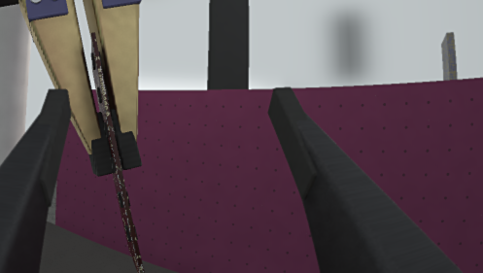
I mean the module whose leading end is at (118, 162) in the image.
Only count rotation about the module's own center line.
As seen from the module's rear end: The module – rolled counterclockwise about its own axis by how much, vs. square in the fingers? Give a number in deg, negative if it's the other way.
2
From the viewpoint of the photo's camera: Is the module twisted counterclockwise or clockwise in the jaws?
clockwise
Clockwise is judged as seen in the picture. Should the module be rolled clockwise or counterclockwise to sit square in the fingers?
counterclockwise
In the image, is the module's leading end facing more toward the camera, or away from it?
toward
